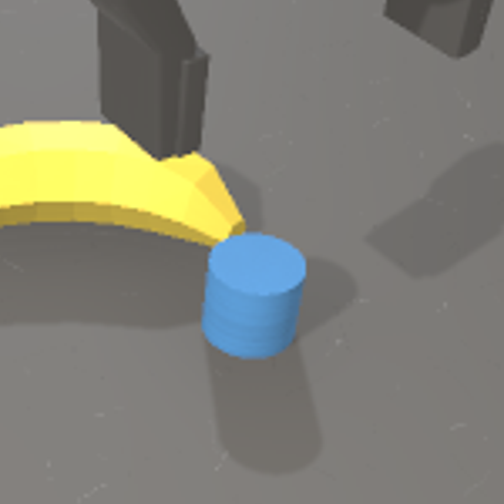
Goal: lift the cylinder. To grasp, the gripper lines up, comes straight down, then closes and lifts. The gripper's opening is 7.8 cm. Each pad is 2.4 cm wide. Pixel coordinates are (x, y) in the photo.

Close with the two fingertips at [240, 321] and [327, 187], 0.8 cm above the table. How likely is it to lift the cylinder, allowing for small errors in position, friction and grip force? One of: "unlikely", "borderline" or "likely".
unlikely
